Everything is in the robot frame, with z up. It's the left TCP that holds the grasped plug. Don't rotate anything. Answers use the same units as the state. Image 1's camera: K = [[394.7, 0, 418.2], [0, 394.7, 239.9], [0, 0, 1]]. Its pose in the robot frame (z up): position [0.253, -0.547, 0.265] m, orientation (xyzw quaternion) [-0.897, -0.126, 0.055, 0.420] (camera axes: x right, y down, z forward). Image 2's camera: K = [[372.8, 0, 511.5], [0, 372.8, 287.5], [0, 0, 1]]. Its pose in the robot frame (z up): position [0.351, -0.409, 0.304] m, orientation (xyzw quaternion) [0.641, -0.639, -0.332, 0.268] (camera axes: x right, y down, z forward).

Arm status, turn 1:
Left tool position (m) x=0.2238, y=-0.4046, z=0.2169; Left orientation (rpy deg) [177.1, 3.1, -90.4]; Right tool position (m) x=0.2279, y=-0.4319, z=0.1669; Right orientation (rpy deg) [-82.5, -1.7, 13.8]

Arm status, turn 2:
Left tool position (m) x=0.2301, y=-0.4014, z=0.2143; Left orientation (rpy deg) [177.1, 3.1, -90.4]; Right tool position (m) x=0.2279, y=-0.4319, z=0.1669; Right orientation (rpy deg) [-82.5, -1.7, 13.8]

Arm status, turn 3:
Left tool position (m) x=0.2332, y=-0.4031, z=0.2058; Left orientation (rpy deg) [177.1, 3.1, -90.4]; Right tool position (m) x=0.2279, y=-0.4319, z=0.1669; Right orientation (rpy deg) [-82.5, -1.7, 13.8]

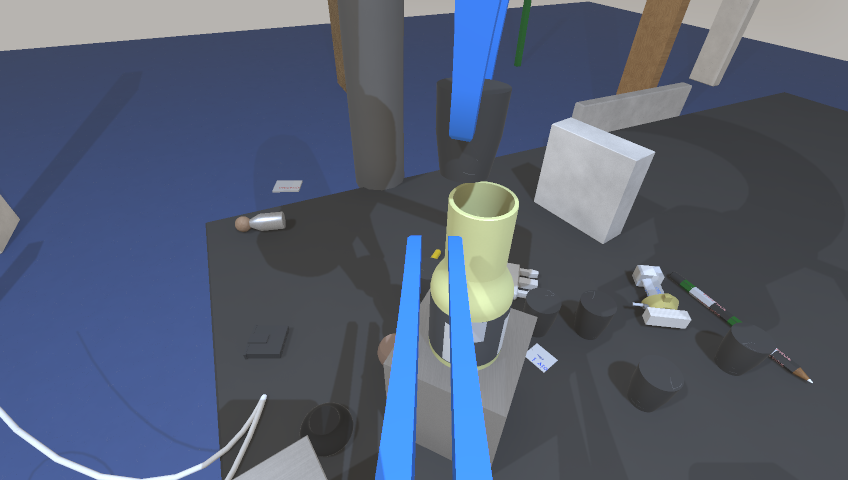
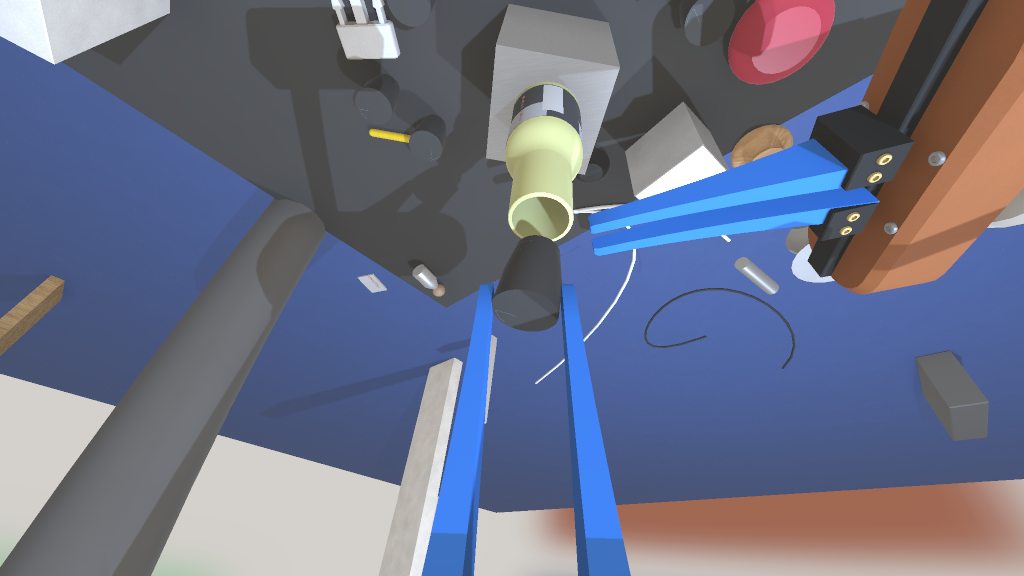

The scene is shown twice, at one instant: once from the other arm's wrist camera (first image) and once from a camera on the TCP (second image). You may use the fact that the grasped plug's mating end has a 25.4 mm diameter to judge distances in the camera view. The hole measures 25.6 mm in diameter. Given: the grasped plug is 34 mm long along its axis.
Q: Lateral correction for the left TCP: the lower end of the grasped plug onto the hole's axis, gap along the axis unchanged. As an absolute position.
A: x=0.2425, y=-0.4037, z=0.2058
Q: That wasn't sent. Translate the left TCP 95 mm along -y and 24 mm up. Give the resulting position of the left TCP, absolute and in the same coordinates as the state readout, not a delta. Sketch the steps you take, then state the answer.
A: Now at x=0.2332, y=-0.4031, z=0.2058
Move by x=0.0000, y=-0.0950, z=0.0240
x: 0.2332 + 0.0000 = 0.2332
y: -0.4031 - 0.0950 = -0.4981
z: 0.2058 + 0.0240 = 0.2298
Final answer: x=0.2332, y=-0.4981, z=0.2298
